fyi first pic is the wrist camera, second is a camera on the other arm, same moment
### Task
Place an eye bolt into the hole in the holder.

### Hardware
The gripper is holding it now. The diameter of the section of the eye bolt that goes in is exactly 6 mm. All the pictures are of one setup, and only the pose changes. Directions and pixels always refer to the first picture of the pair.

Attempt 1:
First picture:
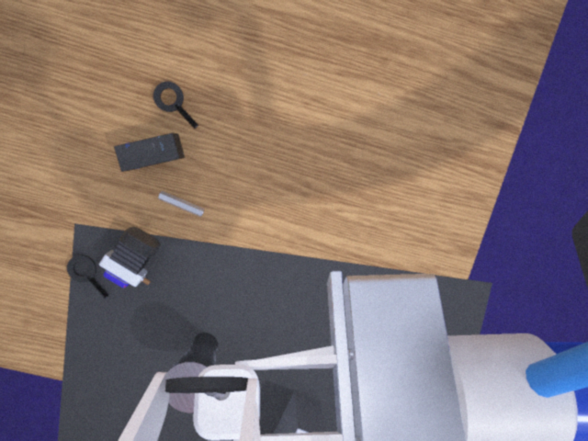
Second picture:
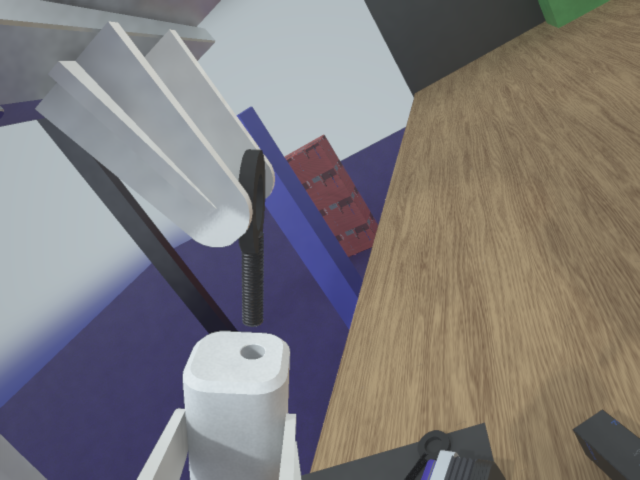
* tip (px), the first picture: [219, 390]
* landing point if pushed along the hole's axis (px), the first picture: [221, 391]
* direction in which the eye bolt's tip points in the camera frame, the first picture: [-0.05, 0.42, 0.91]

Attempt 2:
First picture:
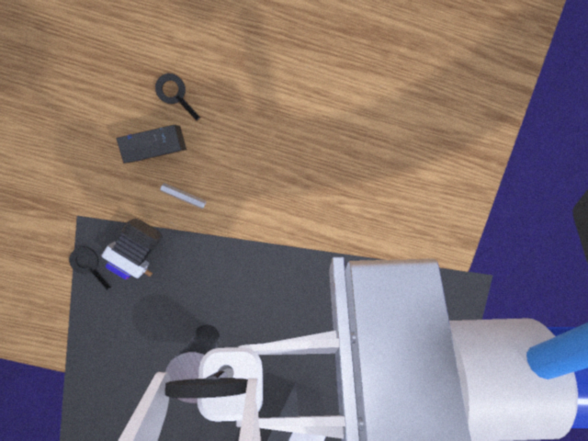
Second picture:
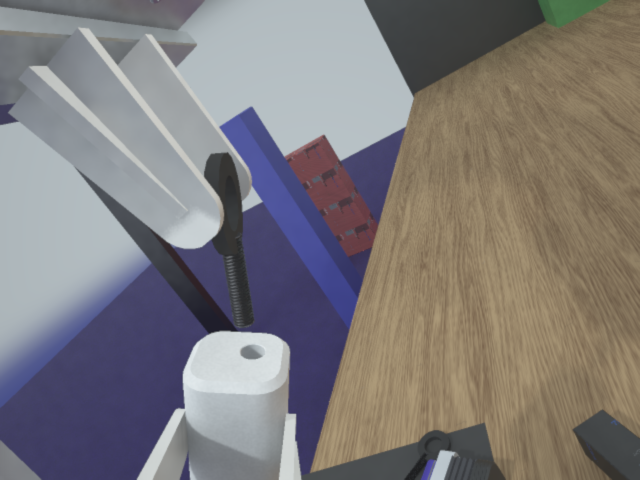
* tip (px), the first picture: [220, 378]
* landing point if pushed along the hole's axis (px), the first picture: [222, 379]
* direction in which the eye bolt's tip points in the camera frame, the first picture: [-0.04, 0.29, 0.96]

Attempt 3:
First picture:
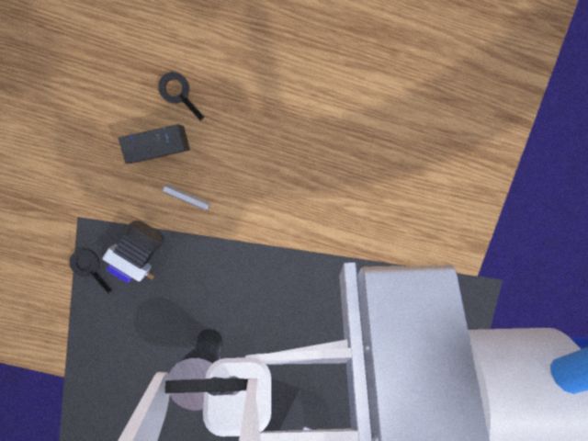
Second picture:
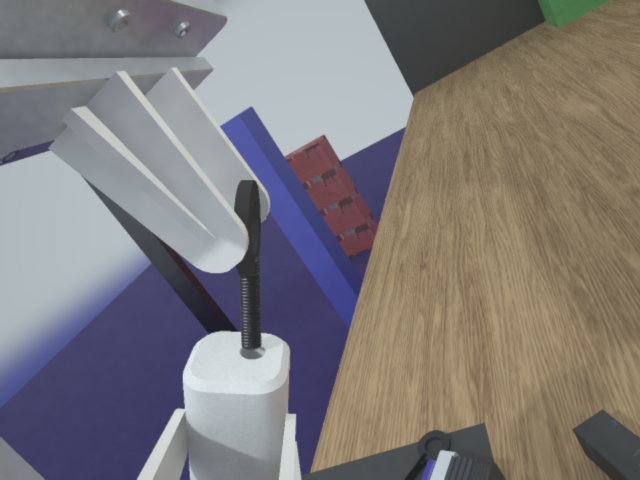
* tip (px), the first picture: [229, 386]
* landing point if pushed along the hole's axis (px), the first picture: [229, 386]
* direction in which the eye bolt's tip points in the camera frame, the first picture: [0.06, 0.38, 0.92]
